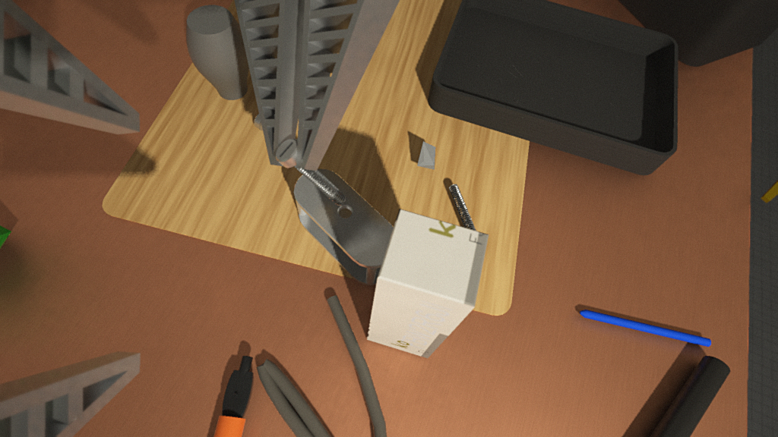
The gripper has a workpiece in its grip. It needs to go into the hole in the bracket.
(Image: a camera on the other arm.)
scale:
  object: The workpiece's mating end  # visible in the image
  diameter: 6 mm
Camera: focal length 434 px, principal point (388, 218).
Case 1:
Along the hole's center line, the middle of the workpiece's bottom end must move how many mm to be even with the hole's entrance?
18 mm
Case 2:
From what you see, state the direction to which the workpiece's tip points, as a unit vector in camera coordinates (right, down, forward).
[0.45, 0.46, 0.76]
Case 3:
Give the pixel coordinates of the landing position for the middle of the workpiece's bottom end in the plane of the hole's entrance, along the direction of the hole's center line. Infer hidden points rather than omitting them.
(341, 217)
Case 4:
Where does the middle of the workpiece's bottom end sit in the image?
(341, 200)
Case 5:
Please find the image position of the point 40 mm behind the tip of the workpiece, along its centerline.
(288, 151)
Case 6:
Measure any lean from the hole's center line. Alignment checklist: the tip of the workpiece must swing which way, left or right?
left
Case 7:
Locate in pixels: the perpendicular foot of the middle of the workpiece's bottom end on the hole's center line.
(344, 193)
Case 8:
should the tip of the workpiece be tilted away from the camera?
yes
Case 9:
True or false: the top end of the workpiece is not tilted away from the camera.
False
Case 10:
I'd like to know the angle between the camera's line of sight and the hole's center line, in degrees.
28.3°
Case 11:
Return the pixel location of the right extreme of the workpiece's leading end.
(346, 198)
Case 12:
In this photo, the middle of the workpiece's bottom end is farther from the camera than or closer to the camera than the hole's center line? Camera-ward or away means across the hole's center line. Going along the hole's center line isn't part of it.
closer
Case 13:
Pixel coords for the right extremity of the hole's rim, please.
(351, 211)
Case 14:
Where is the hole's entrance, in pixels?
(345, 211)
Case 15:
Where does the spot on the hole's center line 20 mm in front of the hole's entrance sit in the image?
(344, 191)
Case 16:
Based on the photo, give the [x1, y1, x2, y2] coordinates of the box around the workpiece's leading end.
[336, 195, 346, 205]
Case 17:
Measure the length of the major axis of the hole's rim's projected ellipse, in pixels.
14 px
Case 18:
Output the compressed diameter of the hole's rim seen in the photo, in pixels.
12 px
